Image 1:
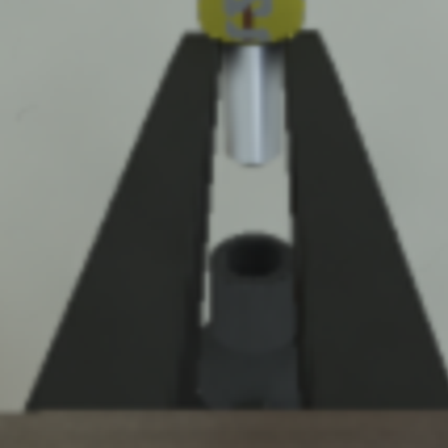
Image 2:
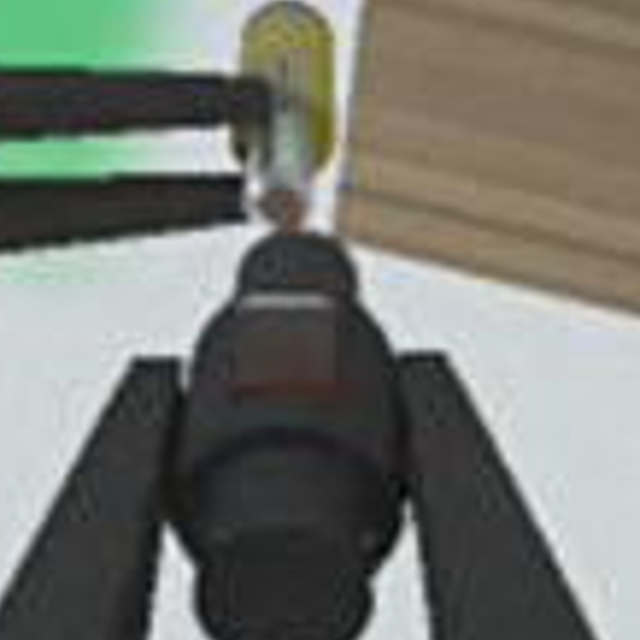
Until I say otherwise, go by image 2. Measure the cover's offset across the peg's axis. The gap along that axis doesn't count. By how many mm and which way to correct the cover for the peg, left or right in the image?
2.8 mm left
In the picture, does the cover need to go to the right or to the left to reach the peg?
It needs to go to the left.
